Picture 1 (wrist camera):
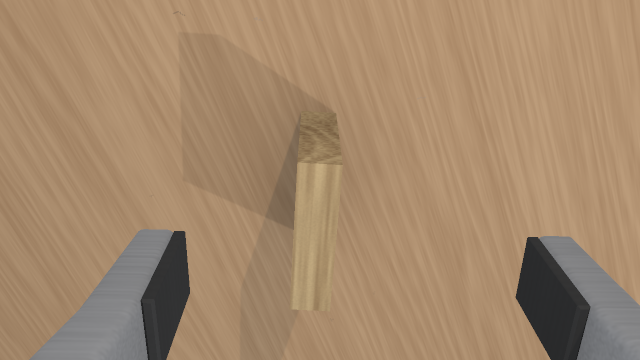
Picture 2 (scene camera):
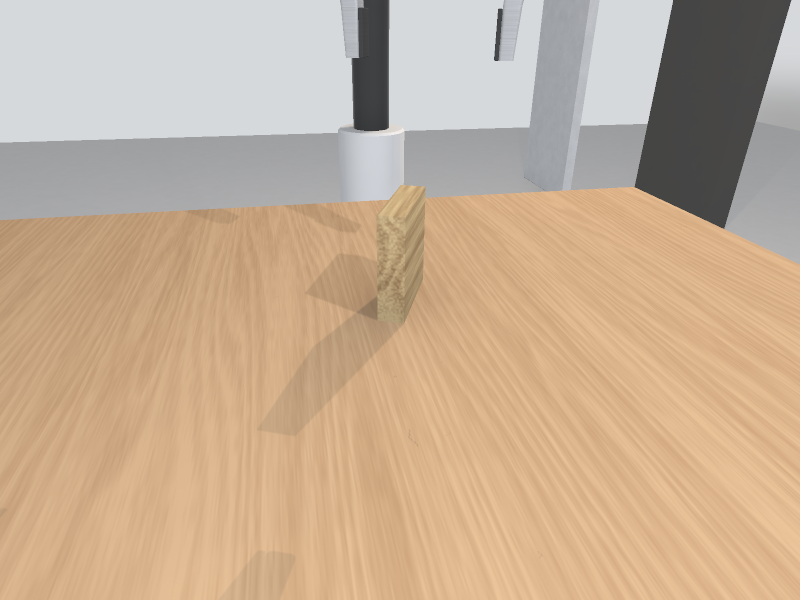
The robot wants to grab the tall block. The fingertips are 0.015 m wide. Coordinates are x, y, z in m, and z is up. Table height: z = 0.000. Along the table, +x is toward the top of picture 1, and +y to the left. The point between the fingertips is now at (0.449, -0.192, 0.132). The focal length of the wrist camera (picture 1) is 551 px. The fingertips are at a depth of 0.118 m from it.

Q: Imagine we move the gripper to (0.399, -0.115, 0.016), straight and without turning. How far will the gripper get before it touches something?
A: About 0.090 m

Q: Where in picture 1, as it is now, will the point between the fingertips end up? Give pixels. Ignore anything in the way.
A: (160, 221)

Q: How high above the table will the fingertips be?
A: 0.016 m

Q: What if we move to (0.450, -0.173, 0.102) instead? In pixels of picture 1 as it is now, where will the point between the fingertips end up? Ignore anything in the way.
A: (276, 199)

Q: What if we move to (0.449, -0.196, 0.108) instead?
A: (363, 213)

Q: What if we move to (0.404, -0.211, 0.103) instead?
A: (408, 341)

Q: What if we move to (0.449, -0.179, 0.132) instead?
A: (294, 264)

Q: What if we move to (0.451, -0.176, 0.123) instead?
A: (281, 234)

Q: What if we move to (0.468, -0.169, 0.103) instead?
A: (255, 134)

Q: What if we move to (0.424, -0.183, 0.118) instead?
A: (313, 320)
